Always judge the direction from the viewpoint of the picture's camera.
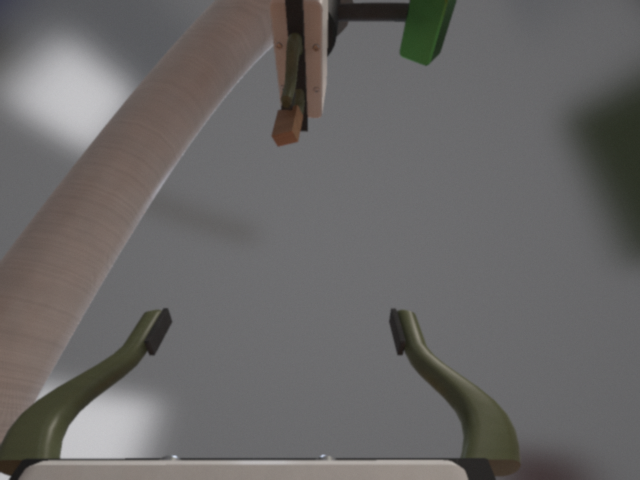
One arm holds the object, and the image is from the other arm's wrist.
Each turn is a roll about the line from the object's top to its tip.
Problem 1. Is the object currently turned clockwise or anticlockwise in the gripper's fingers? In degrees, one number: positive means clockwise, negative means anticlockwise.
-21
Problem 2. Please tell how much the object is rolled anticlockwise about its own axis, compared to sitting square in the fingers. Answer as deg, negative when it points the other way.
21
